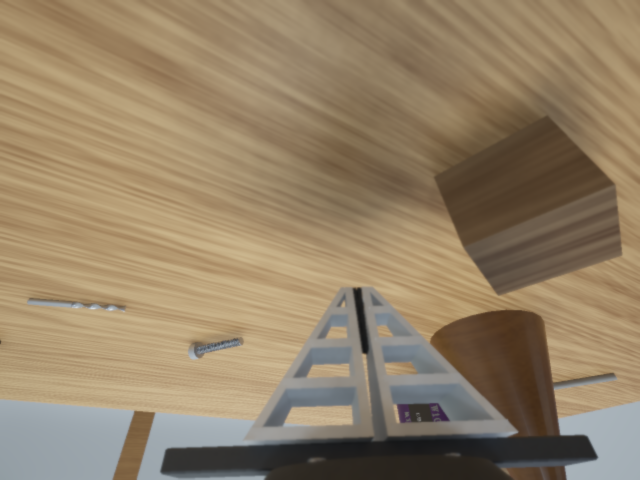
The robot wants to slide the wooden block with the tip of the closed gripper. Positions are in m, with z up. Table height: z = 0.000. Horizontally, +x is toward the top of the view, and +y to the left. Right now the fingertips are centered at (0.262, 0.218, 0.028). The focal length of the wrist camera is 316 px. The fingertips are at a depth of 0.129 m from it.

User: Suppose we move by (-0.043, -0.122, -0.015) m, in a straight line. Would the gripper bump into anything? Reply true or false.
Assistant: false

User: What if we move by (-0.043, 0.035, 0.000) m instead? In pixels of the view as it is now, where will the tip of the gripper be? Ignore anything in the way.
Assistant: (281, 336)

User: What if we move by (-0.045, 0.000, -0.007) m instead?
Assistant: (347, 323)

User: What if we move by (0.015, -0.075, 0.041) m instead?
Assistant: (632, 376)

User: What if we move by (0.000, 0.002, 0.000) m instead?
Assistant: (351, 290)
